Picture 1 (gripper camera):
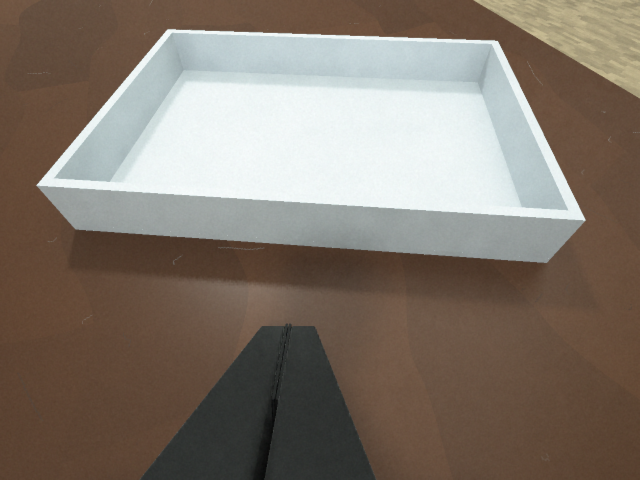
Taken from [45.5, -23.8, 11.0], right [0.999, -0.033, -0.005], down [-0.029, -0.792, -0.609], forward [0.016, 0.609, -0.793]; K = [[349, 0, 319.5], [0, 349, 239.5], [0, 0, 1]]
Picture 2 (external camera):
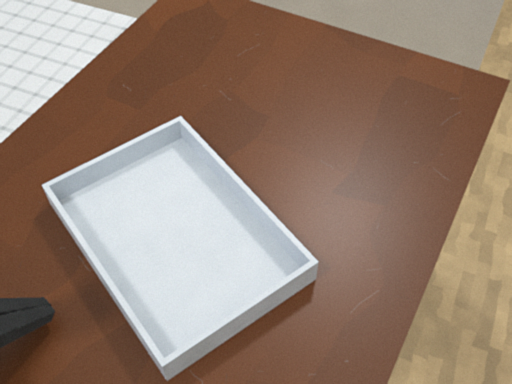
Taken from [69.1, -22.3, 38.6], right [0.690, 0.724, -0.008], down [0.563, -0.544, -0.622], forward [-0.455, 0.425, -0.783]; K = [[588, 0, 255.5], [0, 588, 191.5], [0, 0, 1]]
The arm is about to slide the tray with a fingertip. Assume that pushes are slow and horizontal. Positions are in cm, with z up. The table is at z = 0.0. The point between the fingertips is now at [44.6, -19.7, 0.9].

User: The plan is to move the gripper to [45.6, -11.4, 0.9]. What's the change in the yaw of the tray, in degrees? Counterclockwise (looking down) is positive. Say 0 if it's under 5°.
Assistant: 0
